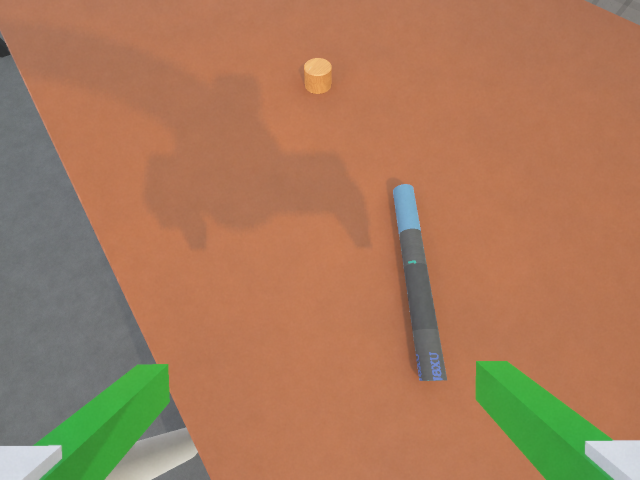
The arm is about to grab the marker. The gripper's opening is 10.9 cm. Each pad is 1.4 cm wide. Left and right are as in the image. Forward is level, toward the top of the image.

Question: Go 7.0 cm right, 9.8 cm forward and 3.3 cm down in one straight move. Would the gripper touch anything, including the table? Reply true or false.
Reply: false
